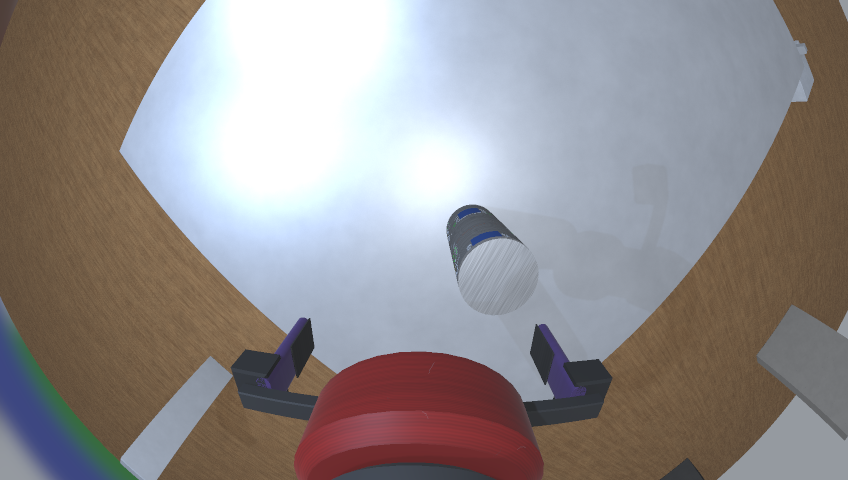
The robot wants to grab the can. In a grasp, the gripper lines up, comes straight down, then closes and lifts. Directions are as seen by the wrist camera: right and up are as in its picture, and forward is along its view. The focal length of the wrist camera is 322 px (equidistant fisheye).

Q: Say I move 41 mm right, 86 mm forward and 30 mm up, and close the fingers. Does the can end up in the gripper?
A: Yes

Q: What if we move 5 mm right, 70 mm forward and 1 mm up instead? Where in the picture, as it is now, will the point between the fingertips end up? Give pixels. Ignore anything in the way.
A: (430, 307)

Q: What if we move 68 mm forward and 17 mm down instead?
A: (422, 333)

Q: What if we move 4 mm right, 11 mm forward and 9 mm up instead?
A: (430, 316)

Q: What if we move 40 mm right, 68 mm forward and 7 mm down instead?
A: (481, 318)

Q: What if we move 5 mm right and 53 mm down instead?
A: (431, 433)

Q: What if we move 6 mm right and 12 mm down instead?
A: (436, 363)

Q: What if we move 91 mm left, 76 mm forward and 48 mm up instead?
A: (297, 238)

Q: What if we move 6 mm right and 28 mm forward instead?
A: (433, 324)
